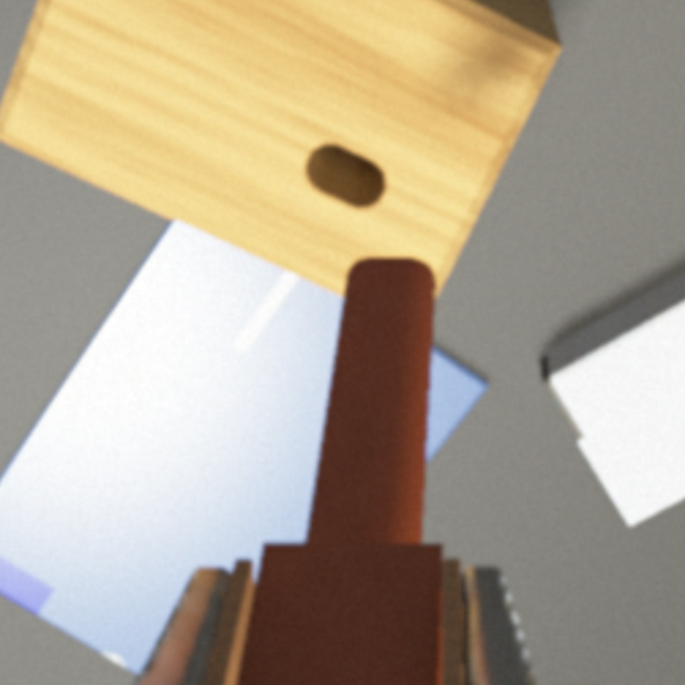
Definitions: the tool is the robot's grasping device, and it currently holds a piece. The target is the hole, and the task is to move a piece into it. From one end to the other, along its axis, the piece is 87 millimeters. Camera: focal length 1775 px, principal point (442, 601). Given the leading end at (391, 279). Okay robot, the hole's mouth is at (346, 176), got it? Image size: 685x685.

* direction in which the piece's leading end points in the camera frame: [0.02, -0.56, 0.83]
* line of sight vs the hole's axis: 15.2 degrees
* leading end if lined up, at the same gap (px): (329, 261)
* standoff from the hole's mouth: 0.0329 m
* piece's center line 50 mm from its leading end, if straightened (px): (372, 480)
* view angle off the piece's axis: 24.2 degrees
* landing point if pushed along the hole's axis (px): (399, 192)
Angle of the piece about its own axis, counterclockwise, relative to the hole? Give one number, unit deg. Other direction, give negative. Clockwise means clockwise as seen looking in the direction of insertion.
25.8
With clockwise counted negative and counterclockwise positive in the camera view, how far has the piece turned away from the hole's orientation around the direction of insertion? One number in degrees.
+25.8°
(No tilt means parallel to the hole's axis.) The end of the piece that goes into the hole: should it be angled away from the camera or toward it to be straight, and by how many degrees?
Away from the camera, 6.0°
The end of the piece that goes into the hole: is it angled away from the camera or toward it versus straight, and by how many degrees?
Toward the camera, 6.0°
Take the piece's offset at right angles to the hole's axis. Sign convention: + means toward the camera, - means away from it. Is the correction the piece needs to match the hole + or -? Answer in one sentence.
The correction is +.
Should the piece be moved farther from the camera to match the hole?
No
